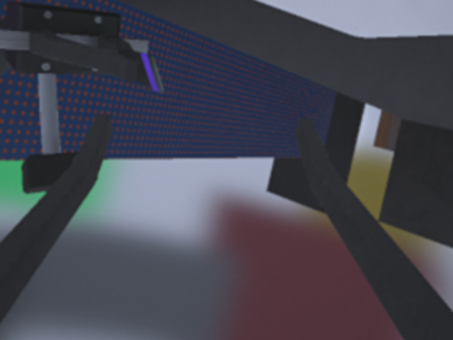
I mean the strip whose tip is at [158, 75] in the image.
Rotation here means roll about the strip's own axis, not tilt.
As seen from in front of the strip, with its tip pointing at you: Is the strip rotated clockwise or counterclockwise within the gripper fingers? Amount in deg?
25° counterclockwise
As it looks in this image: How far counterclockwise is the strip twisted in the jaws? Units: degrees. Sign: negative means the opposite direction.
+25
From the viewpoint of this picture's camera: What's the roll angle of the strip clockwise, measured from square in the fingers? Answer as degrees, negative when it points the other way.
-25
